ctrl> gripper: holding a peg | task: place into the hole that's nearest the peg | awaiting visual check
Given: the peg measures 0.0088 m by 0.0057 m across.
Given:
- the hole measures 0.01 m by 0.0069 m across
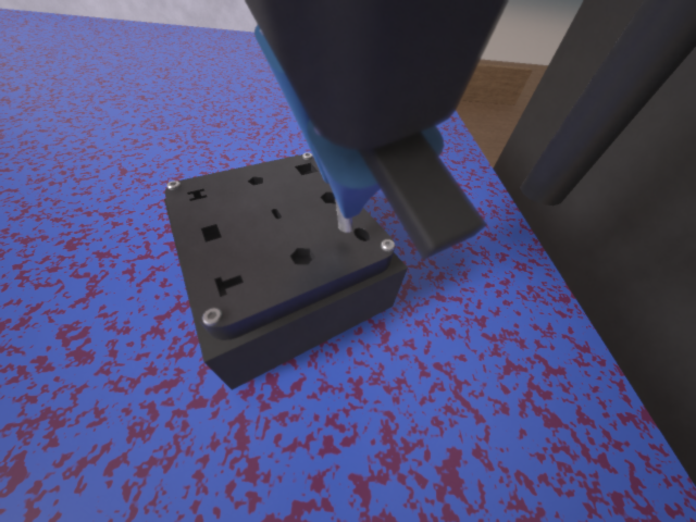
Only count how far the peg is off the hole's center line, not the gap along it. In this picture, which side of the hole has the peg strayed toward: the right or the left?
It has strayed toward the left.
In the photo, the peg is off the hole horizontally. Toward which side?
The left side
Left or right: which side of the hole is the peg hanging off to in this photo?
left
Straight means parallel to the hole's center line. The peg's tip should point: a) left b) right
a
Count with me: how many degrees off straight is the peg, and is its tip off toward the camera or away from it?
16 degrees, toward the camera.
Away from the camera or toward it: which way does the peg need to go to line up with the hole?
away
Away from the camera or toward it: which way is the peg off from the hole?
toward
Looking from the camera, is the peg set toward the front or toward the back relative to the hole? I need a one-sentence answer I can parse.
It is set toward the front.
